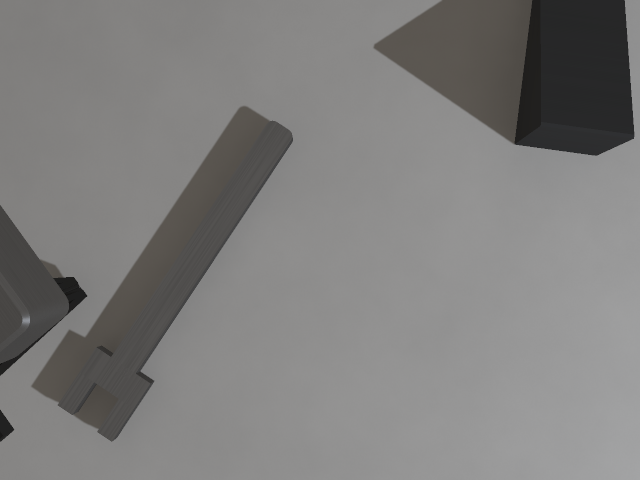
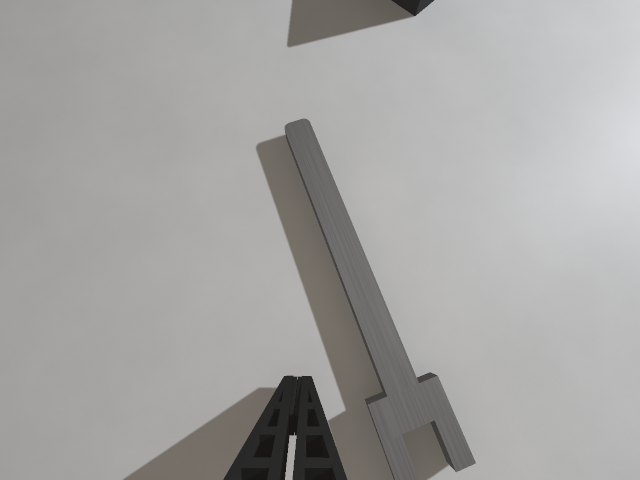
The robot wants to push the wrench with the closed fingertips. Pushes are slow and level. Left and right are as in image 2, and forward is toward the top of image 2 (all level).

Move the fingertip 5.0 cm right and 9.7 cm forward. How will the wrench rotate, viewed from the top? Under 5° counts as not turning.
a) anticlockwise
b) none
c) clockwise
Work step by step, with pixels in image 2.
The push goes from (298, 385) to (386, 201).
In image 2, it goes mostly up.
The center of mass is at (360, 287).
The push's line passes left of the center of mass.
Pushing up, left of the center of mass, turns it clockwise.
Answer: c
